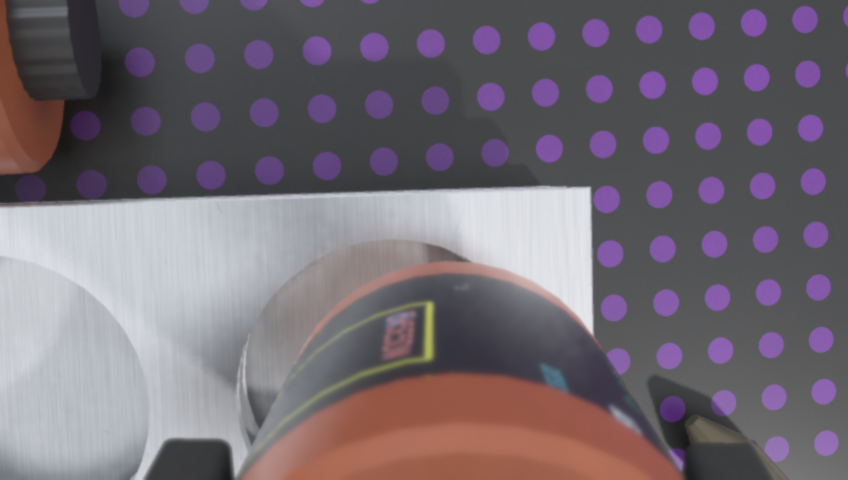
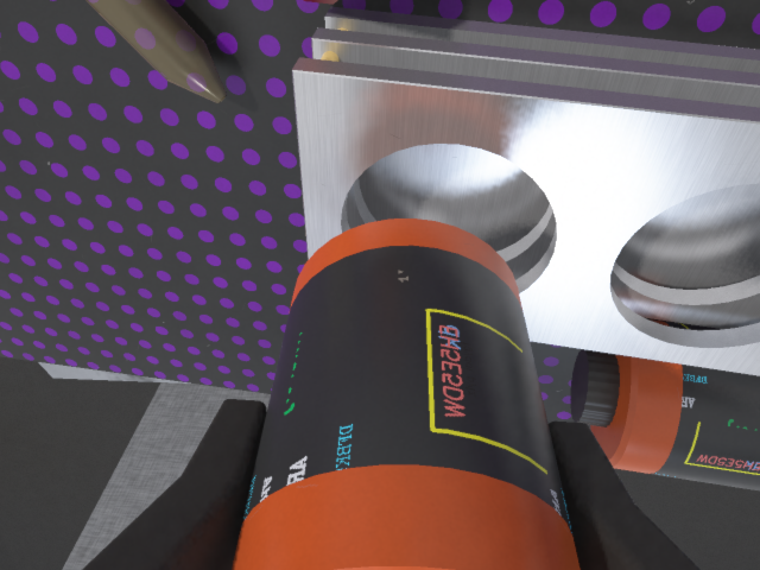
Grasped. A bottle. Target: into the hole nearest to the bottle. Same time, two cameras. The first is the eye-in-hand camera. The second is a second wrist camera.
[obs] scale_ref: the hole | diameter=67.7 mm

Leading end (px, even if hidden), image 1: x=450, y=422
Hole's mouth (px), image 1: x=392, y=392
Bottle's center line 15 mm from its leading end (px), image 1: x=452, y=452
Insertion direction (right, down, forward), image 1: [-0.12, -0.06, 0.99]
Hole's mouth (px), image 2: x=445, y=237
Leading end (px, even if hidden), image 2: x=405, y=307
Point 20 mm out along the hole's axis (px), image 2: x=439, y=282
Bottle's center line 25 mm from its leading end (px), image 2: x=405, y=374
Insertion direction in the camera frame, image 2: [0.17, -0.71, 0.69]
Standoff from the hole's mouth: 30.9 mm
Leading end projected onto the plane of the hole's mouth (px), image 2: x=419, y=236
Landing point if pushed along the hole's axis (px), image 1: x=429, y=386
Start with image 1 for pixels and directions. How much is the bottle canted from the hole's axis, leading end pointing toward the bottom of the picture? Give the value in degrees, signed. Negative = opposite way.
-5.6
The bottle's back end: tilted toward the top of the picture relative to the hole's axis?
No
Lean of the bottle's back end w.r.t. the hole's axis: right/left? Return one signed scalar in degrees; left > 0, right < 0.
+7.7
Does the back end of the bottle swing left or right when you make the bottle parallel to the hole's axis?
Right
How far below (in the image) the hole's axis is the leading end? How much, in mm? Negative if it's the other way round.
-1.0
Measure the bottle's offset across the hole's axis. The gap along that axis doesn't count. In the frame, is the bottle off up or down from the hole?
up
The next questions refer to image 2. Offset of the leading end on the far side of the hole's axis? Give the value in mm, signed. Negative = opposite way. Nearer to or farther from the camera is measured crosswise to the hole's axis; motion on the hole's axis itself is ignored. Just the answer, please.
+1.1
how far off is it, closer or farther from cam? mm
farther, 1.1 mm
